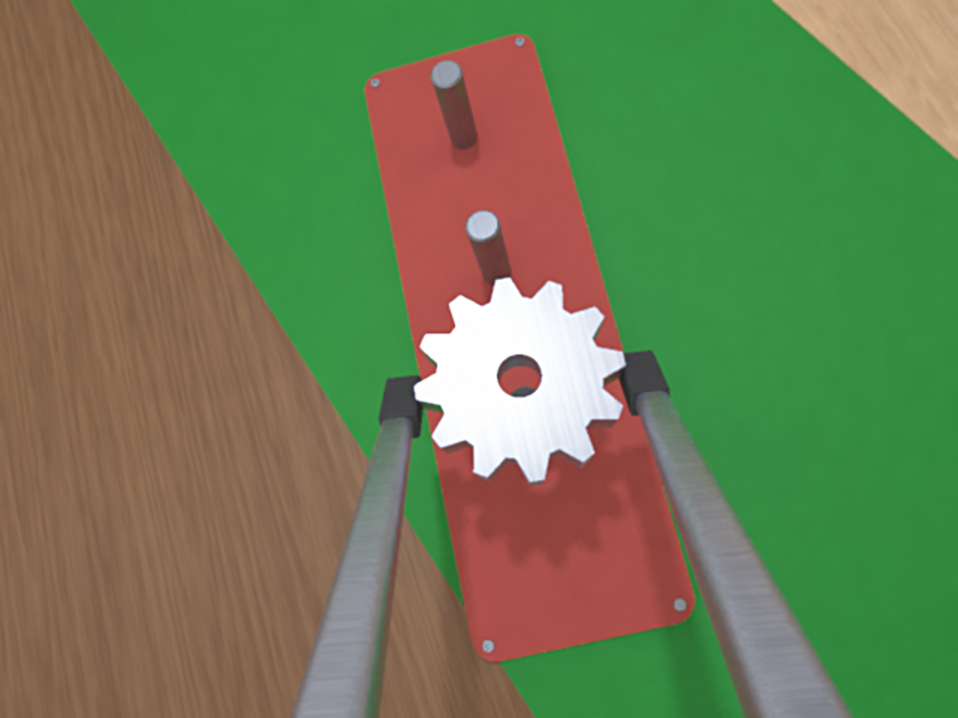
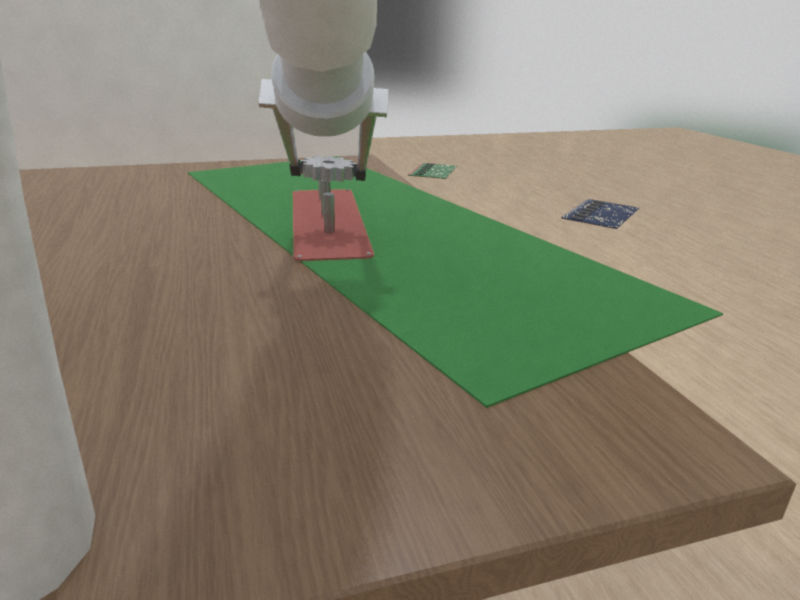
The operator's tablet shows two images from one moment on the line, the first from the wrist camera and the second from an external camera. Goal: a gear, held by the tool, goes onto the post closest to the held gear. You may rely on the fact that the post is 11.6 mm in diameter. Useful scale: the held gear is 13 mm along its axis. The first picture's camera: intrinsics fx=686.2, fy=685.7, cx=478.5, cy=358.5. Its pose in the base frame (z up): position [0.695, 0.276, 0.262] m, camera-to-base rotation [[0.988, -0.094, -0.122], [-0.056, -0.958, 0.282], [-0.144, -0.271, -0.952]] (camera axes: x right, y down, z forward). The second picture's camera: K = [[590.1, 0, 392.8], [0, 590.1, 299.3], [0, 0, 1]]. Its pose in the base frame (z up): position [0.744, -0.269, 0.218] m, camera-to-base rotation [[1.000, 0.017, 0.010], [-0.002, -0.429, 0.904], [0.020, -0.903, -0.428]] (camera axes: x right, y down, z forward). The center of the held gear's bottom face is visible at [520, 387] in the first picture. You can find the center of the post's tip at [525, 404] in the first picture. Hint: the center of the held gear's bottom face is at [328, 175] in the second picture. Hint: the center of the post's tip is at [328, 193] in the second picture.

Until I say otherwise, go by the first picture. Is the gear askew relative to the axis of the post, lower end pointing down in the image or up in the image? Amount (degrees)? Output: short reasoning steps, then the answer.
Lower end at [520, 387]
10 mm back along its center line: [519, 378]
If it were straight, that would be at [517, 378]
The difference has a component of 0.0 px down in the image
At about 3.64 px/mm, that's 0.0 / 3.64 = 0.0 mm
Its back end leans asin(0.0 / 10) = 0° that way
Final answer: 0 degrees

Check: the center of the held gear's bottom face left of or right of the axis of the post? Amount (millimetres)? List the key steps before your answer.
Lower end at [520, 387], post at [525, 404]
Gap along the axis ≈ 18.9 mm
Pushed straight on, it lands at [525, 401]
Its miss has a component of 0.6 px right
Scale that way ≈ 3.26 px/mm
Offset = 0.6 / 3.26 = 0.2 mm
Final answer: 0.2 mm right

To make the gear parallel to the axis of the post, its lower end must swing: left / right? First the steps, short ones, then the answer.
Lower end at [520, 387]
10 mm back along its center line: [519, 378]
If it were straight, that would be at [517, 378]
The difference has a component of 2.3 px right
At about 3.75 px/mm, that's 2.3 / 3.75 = 0.6 mm
Its back end leans asin(0.6 / 10) = 3° that way, so its lower end points left
Final answer: Right

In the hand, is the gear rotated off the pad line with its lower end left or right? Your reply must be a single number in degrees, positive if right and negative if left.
0
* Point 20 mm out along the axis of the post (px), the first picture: [519, 389]
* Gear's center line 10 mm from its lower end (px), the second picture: [328, 165]
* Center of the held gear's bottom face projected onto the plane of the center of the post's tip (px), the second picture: [328, 193]

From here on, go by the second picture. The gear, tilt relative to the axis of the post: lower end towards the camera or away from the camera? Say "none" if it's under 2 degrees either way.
none

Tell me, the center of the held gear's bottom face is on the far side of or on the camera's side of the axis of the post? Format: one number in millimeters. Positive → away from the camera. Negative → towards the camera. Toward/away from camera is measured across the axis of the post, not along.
0.7

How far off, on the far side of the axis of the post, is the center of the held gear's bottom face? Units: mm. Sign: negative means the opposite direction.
0.7
